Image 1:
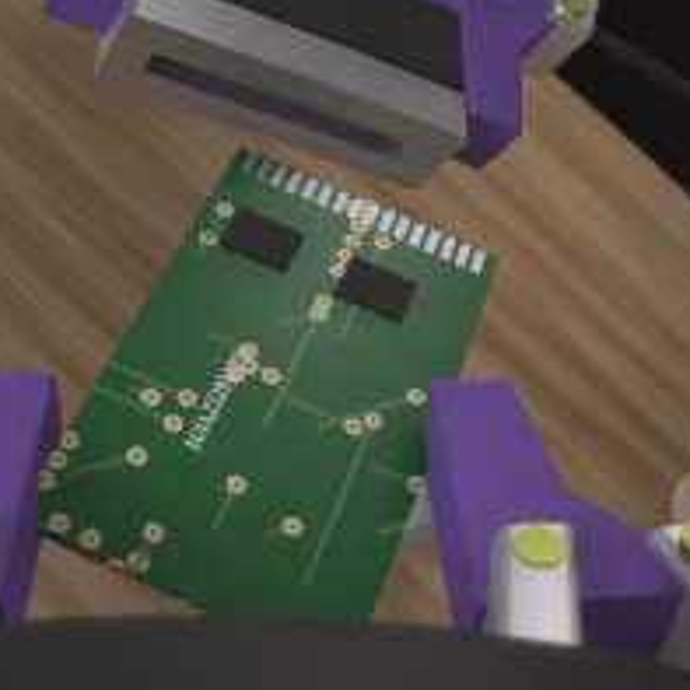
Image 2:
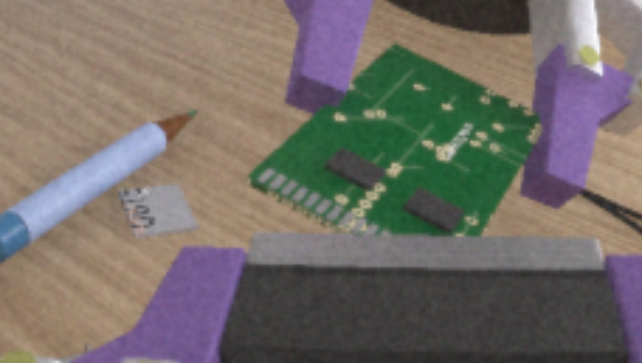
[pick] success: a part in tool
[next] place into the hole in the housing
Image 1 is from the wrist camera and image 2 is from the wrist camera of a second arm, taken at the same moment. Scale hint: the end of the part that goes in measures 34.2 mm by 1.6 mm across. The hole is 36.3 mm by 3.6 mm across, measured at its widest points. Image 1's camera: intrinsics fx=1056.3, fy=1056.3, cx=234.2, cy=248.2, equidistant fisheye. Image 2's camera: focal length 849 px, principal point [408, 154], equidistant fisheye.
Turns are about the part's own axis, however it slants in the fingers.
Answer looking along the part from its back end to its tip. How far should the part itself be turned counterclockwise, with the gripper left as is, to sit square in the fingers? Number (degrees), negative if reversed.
9
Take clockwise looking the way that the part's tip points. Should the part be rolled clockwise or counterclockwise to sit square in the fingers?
Counterclockwise
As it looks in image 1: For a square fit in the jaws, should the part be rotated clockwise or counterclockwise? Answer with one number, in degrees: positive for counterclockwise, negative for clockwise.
9
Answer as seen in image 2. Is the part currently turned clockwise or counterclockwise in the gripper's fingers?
Counterclockwise
